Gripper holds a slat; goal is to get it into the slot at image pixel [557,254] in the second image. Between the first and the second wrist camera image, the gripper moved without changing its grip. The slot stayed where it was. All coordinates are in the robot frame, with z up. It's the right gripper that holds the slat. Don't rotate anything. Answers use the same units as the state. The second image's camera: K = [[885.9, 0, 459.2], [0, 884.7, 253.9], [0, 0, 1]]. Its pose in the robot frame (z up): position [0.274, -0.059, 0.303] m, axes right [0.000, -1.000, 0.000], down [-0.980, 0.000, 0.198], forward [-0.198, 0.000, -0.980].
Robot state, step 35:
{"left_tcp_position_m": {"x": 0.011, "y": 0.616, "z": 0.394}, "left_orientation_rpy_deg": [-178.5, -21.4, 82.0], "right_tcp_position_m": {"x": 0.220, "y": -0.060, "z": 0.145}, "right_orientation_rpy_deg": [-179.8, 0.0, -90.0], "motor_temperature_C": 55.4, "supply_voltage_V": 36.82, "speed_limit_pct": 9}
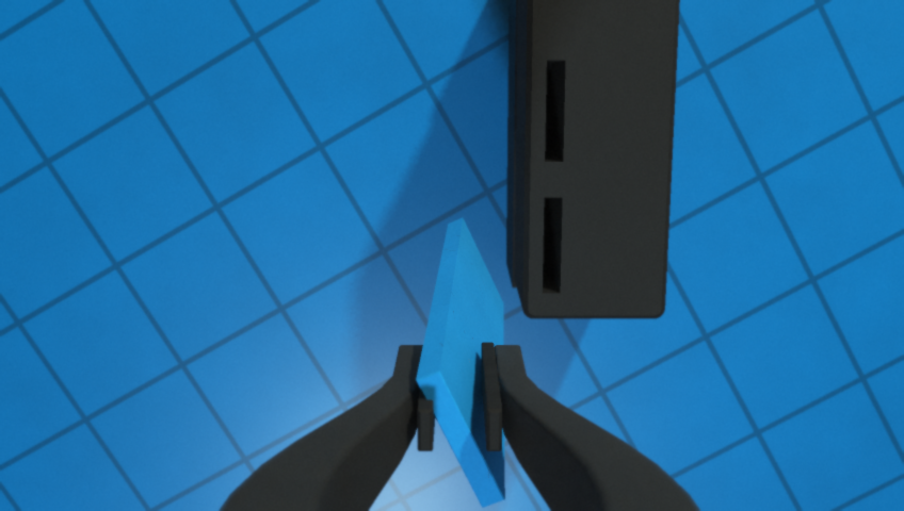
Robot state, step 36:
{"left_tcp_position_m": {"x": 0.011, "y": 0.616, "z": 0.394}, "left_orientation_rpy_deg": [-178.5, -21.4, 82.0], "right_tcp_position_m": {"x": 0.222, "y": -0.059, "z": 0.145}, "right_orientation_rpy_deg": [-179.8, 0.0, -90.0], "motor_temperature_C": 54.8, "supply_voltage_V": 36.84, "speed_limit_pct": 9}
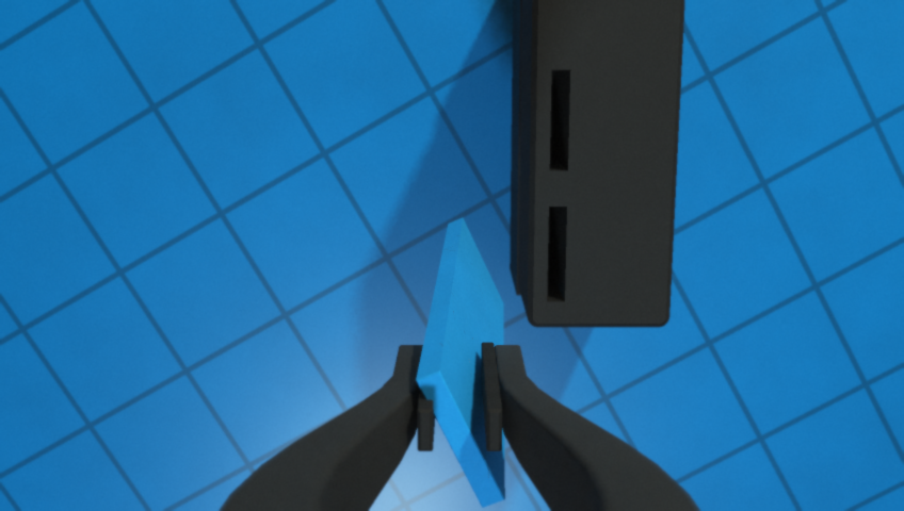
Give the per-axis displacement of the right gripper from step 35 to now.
{"x": 0.002, "y": 0.001, "z": 0.000}

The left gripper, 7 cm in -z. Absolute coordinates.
{"x": 0.011, "y": 0.616, "z": 0.324}
